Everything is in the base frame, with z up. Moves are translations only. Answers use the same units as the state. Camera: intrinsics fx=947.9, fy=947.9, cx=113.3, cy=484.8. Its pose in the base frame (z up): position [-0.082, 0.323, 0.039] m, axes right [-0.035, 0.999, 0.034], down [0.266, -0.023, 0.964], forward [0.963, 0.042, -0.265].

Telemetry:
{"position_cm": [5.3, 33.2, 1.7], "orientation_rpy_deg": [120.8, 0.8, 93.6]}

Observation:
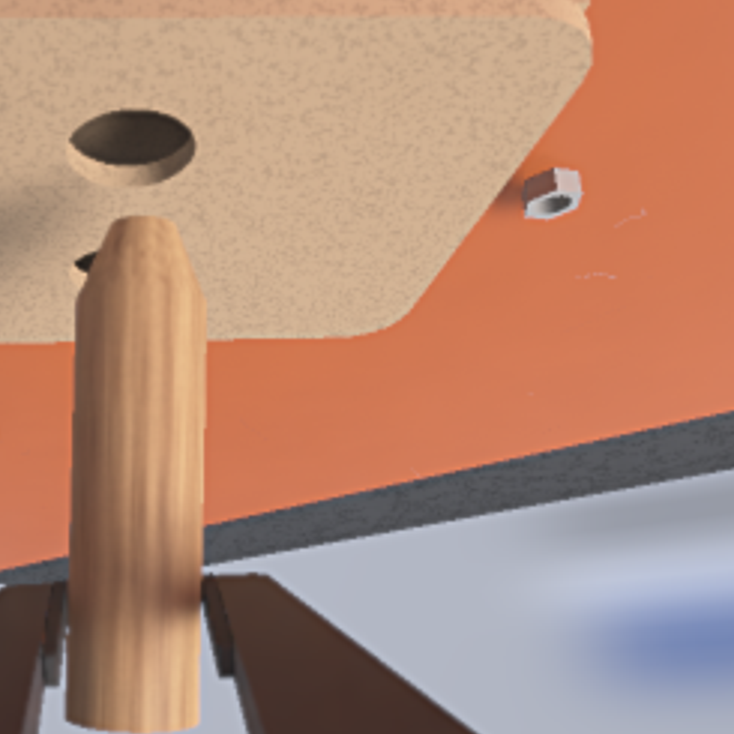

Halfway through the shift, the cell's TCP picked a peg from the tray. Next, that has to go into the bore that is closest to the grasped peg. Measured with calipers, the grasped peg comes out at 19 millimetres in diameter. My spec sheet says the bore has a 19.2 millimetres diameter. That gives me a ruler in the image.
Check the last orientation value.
[120.8, 0.8, 93.6]
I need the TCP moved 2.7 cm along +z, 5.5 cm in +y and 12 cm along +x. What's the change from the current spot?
[12.0, 5.5, 2.7]
